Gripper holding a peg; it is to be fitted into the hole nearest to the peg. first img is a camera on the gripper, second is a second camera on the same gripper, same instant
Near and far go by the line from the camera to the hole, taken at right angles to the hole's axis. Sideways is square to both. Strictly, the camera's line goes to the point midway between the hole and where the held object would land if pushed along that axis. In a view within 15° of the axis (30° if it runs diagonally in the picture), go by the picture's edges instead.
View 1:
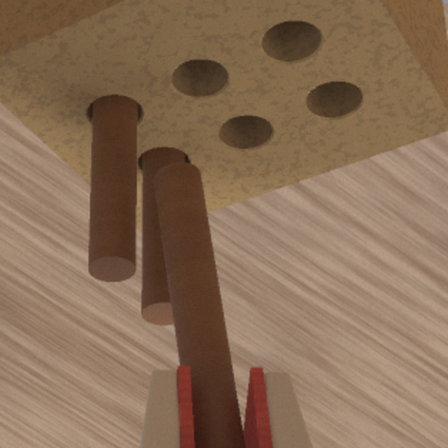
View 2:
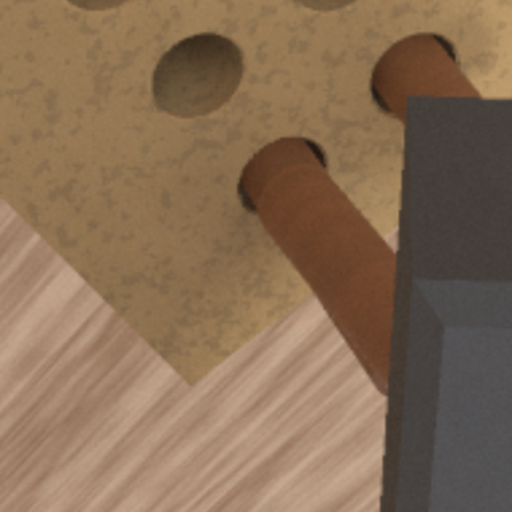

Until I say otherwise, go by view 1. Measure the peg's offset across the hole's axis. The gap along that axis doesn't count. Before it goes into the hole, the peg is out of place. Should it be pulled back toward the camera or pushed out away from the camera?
Pulled back
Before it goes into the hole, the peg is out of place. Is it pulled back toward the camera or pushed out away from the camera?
Pushed out
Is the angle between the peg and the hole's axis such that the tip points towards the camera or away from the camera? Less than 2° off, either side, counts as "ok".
ok
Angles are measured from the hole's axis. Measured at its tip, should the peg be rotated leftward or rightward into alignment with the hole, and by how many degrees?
Rightward, 7°
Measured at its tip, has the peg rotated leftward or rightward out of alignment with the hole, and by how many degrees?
Leftward, 7°
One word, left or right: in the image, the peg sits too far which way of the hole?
left
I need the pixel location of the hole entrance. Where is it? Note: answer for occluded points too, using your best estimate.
(199, 79)
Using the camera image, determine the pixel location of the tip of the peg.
(177, 177)
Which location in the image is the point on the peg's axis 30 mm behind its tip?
(215, 424)
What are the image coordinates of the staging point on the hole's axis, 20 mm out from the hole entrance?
(202, 230)
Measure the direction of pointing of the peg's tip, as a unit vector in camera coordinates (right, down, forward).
[-0.09, -0.89, 0.44]
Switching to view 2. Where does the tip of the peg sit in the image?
(297, 202)
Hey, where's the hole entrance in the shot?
(199, 78)
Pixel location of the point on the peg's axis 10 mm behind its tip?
(359, 279)
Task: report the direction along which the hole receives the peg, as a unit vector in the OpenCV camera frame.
[-0.37, -0.62, 0.69]
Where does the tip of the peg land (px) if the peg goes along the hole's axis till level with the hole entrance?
(229, 103)
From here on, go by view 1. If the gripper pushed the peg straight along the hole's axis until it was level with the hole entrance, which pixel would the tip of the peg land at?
(176, 92)
